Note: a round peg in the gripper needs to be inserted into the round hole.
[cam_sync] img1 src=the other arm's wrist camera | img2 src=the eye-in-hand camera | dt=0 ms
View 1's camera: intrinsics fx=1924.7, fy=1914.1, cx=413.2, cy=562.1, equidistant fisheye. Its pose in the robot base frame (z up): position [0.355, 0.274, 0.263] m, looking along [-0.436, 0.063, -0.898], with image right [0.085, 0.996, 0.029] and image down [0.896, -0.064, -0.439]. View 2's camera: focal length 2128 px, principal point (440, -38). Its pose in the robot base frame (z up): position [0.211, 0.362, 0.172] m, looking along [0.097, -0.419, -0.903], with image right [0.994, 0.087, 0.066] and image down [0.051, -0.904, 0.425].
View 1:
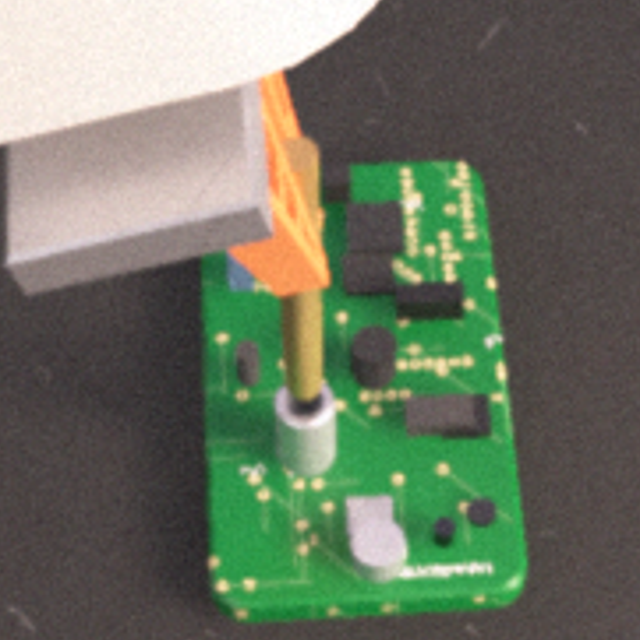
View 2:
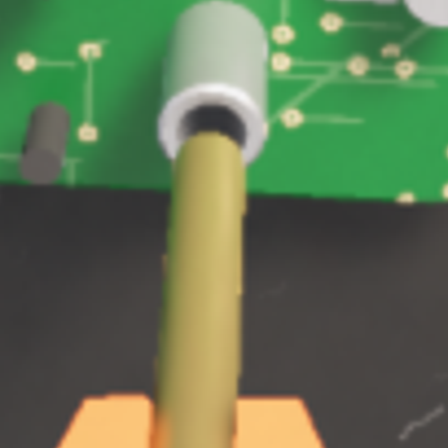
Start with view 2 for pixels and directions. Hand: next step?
It's lined up and straight, so guide it straight in.
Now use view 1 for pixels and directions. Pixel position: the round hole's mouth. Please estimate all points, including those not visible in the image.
(304, 400)
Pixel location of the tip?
(303, 383)
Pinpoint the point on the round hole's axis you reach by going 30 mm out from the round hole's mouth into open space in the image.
(299, 285)
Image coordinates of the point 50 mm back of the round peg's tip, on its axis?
(295, 172)
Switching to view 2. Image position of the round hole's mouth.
(211, 134)
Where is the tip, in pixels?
(208, 164)
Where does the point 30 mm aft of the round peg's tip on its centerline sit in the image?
(195, 398)
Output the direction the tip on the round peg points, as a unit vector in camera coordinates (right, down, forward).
[-0.07, -0.43, 0.90]
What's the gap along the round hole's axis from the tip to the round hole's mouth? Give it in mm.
4.8 mm
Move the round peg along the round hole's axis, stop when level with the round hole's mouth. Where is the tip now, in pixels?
(210, 133)
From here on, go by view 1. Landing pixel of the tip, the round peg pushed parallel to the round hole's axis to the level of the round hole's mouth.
(304, 400)
